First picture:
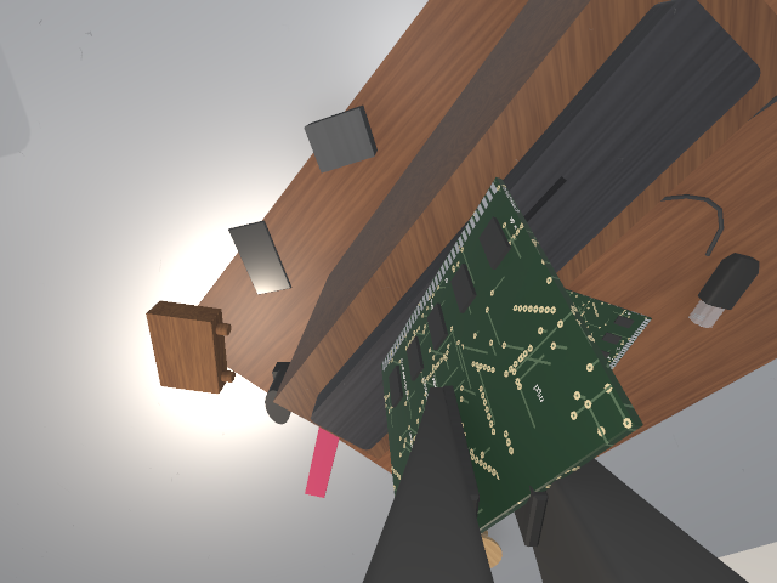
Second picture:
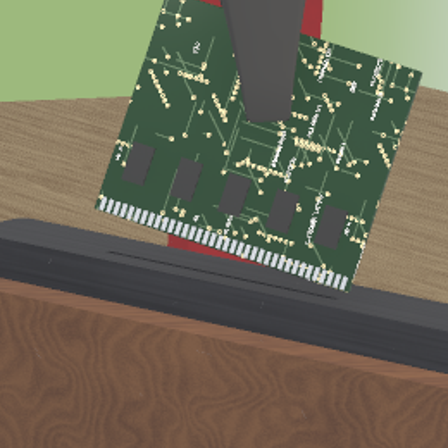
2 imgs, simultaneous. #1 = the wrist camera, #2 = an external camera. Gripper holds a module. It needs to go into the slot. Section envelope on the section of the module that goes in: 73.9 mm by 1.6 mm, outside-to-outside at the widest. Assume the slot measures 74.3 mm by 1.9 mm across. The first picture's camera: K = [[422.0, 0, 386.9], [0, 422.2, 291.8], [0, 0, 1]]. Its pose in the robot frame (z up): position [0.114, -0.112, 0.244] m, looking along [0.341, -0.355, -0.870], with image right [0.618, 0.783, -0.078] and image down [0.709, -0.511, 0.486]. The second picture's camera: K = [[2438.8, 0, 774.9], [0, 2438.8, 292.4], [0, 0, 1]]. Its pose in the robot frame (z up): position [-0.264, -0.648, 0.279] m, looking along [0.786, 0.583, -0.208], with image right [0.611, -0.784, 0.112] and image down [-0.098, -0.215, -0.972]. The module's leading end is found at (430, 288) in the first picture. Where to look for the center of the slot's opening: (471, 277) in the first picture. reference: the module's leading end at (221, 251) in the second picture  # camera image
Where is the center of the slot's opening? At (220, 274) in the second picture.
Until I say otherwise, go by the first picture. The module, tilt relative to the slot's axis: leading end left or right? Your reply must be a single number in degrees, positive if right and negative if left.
-7
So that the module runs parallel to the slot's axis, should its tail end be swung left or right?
Left
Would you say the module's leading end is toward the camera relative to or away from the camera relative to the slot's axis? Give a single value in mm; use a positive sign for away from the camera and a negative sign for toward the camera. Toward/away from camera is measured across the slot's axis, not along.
-2.8
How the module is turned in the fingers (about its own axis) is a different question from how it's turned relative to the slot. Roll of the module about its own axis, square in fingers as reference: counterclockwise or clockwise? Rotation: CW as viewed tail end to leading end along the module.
Clockwise
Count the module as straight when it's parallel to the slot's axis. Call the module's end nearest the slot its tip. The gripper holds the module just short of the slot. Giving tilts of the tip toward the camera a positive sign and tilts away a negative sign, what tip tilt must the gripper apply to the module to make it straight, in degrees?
-16°
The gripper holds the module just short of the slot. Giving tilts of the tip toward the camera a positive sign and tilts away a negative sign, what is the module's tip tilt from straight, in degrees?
+16°
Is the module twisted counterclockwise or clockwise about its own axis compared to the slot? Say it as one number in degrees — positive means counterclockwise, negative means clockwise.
14
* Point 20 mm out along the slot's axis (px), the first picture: (478, 311)
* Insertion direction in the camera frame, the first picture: [0.08, -0.49, 0.87]
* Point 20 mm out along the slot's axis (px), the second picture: (224, 203)
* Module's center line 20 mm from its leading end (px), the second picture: (244, 180)
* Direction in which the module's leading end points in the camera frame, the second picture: [-0.31, 0.95, -0.03]
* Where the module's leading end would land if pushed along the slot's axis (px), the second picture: (218, 285)
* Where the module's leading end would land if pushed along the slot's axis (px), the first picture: (429, 273)
